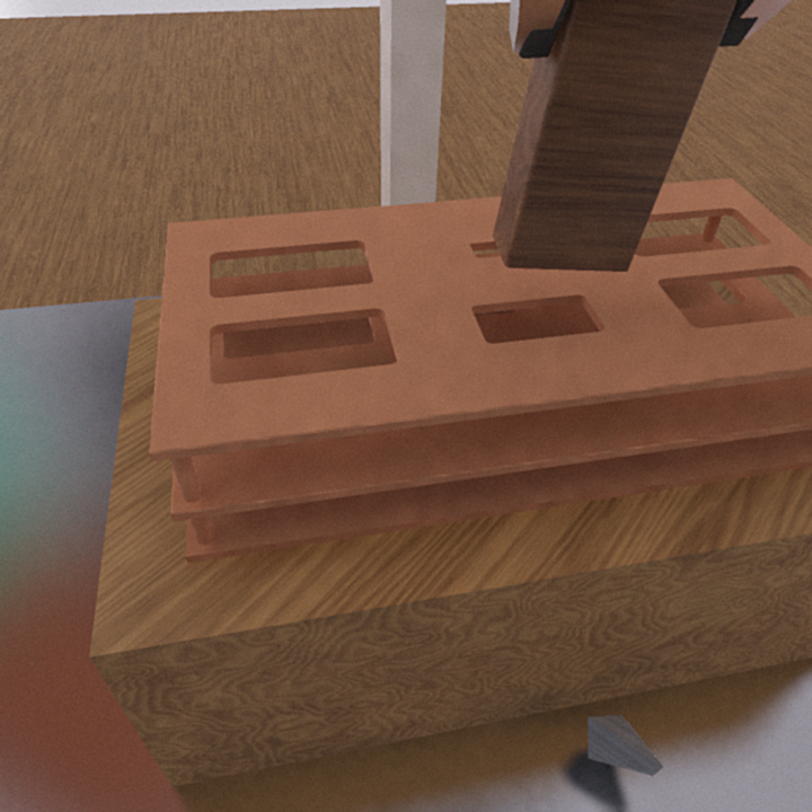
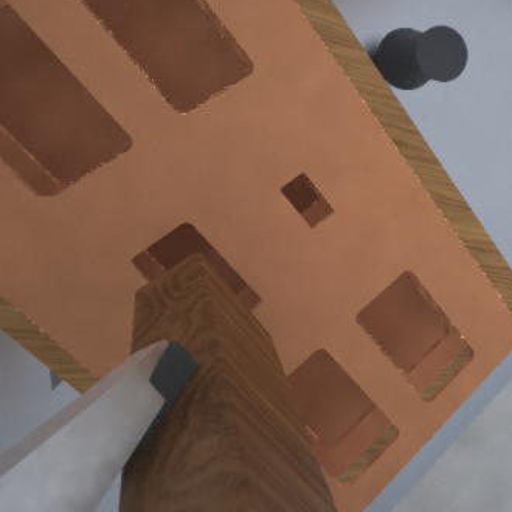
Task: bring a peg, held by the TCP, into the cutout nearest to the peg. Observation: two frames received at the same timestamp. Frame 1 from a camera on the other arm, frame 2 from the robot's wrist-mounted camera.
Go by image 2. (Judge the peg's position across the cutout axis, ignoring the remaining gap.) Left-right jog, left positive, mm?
1.3 mm
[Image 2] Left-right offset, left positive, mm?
-1.3 mm
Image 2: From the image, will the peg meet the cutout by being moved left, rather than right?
Yes
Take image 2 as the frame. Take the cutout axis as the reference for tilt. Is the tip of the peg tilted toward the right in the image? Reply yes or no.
no
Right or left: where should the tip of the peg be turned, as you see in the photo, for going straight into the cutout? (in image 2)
right
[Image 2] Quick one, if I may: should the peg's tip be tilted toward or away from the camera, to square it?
Away
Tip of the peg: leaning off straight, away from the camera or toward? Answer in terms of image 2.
Toward
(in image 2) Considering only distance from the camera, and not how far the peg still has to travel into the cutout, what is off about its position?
It is too far from the camera
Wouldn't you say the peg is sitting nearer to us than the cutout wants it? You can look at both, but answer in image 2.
No
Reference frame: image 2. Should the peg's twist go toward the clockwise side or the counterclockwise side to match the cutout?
counterclockwise
